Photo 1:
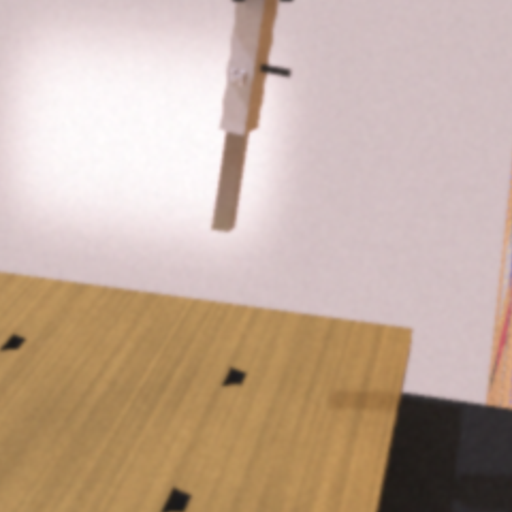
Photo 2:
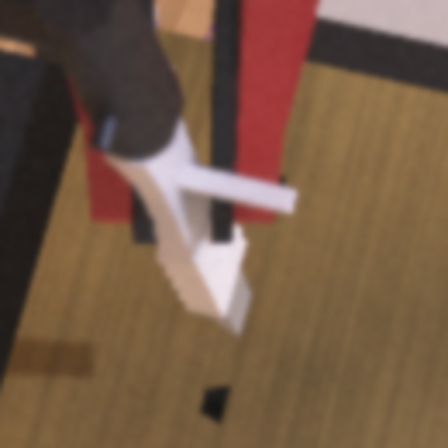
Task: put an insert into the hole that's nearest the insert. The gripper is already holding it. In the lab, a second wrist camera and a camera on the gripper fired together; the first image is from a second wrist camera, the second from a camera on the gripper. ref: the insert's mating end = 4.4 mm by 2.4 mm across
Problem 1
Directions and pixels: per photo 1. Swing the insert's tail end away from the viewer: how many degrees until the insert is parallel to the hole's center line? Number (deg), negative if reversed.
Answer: -10
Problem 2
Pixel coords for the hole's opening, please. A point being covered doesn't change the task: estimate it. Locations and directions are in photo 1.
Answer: (235, 377)
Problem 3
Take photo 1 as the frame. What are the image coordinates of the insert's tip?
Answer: (224, 228)
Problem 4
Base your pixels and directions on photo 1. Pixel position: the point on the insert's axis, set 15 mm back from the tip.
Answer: (240, 121)
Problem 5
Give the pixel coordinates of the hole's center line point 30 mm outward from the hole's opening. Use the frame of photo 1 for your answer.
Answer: (233, 197)
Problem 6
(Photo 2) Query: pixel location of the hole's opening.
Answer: (214, 402)
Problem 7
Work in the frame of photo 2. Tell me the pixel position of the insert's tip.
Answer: (233, 313)
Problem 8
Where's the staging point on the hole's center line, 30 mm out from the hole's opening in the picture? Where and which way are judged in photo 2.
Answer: (221, 288)
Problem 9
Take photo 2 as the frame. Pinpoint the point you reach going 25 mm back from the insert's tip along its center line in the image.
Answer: (199, 240)
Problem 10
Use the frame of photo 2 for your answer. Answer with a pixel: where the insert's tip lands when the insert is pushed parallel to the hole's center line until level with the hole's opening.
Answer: (225, 405)
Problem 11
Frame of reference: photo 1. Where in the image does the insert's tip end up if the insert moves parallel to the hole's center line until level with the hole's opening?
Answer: (226, 376)
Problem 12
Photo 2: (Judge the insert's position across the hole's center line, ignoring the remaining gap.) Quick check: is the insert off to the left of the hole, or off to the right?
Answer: It's off to the right.
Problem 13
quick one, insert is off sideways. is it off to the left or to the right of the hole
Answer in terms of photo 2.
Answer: to the right
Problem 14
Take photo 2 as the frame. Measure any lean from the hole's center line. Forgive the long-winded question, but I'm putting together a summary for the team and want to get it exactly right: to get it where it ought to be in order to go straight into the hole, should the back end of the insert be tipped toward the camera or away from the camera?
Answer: Away
